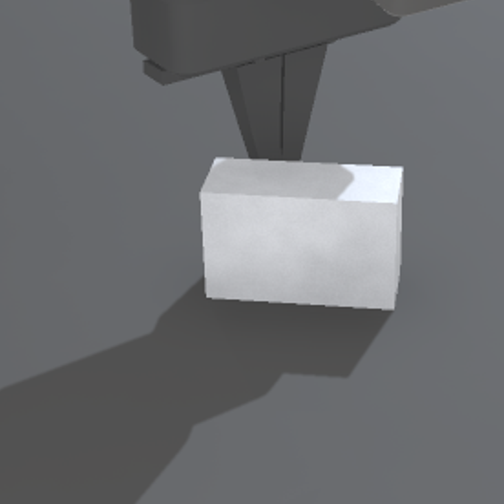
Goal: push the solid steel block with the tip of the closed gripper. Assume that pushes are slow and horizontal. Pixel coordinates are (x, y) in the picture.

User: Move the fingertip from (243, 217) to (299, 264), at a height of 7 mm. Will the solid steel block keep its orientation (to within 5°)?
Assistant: No.
